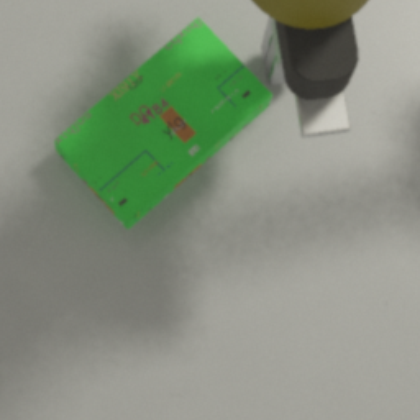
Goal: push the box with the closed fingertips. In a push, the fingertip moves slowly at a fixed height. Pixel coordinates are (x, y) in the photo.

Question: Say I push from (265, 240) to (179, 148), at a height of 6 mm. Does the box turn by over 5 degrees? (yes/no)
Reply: no
